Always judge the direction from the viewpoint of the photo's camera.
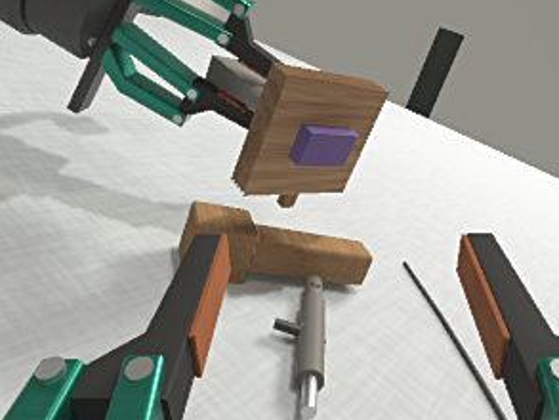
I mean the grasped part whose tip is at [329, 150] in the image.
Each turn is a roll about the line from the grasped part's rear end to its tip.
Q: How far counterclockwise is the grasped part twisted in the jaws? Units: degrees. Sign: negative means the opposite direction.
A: 10
